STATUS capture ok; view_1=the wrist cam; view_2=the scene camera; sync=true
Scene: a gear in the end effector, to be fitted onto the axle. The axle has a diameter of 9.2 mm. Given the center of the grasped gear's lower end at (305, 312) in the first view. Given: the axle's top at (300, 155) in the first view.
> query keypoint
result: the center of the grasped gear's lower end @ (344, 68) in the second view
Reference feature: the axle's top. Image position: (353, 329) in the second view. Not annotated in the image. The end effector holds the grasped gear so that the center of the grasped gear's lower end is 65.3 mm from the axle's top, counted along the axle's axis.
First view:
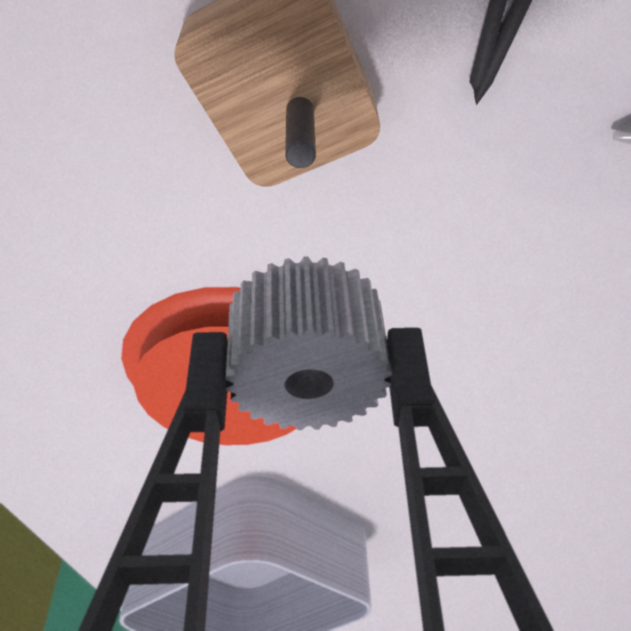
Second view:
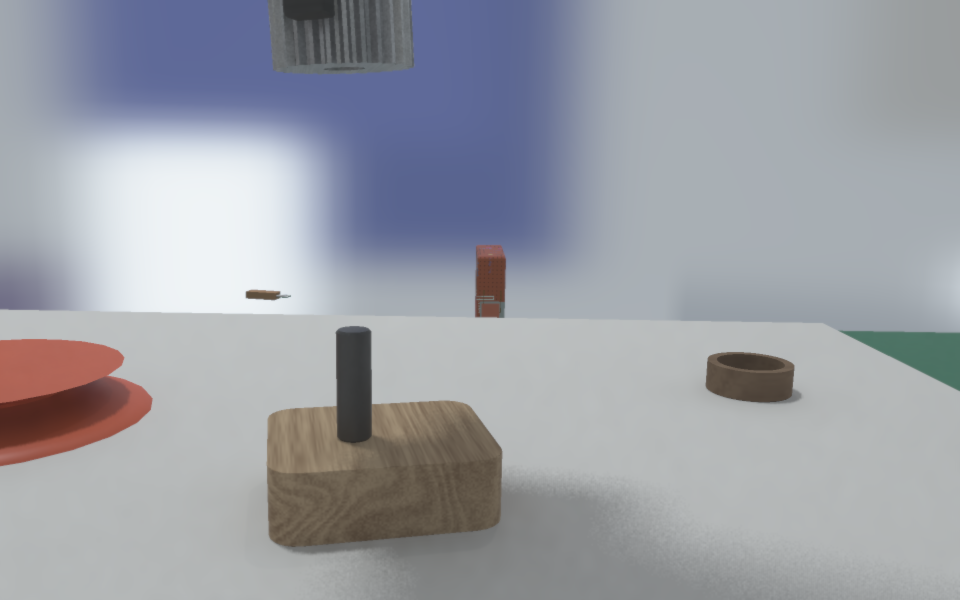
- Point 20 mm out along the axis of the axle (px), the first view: (301, 193)
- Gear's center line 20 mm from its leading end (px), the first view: (309, 383)
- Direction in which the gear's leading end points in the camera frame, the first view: [-0.05, -0.73, 0.68]
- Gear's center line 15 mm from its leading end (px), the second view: (340, 4)
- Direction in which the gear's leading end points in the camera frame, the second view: [0.03, 0.98, 0.19]
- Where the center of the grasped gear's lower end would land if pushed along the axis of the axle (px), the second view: (346, 329)
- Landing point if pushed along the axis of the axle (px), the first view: (302, 160)

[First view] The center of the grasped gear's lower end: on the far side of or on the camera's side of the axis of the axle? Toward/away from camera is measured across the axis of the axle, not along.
Far side

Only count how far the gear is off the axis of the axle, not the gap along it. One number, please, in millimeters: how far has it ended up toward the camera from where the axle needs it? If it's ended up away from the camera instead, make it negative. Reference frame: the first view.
-1.7 mm

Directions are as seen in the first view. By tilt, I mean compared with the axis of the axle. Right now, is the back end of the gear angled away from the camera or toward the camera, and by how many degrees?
Away from the camera, 3 degrees

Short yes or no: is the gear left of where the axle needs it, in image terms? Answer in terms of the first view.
No

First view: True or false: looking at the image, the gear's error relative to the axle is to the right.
True

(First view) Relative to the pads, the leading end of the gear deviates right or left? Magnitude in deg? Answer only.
Left, 1 degree
